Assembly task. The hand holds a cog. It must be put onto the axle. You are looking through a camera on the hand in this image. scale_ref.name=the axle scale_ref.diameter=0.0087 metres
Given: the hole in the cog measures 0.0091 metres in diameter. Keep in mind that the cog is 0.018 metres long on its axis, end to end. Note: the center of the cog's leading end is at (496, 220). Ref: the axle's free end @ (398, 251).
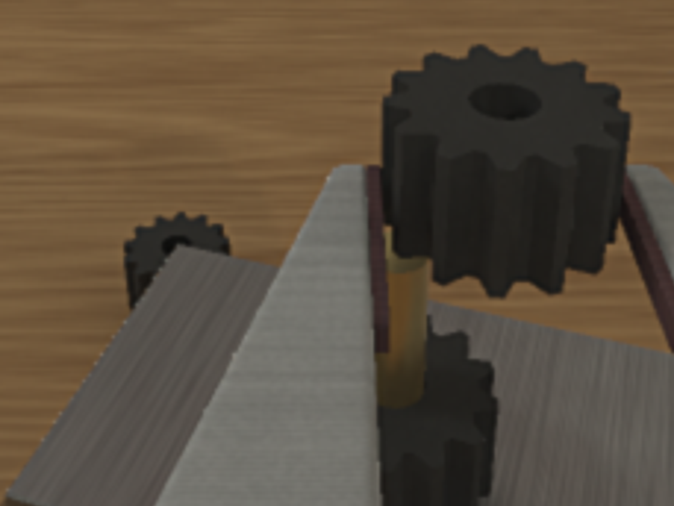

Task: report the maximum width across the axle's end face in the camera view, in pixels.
64

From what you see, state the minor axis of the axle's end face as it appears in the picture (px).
42

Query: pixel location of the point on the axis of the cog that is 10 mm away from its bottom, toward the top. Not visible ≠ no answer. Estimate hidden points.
(500, 157)

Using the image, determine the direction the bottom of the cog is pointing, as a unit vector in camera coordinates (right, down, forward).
[0.00, 0.91, 0.42]

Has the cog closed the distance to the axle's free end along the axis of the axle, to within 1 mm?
no

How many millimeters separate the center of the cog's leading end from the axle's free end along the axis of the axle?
7 mm

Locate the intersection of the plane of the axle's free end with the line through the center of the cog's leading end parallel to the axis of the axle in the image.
(492, 261)

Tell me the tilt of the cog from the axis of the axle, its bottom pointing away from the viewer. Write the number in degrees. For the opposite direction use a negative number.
-2
